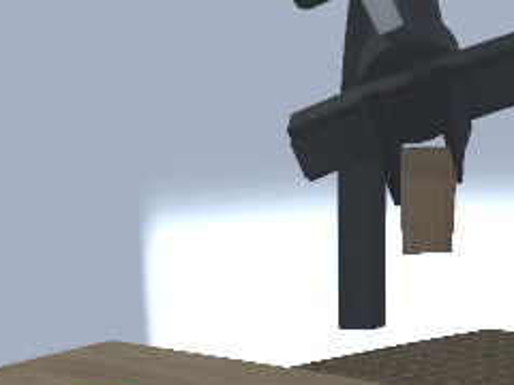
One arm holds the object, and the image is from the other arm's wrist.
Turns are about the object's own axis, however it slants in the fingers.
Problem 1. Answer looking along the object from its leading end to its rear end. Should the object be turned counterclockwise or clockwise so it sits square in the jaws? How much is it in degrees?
counterclockwise, 21°
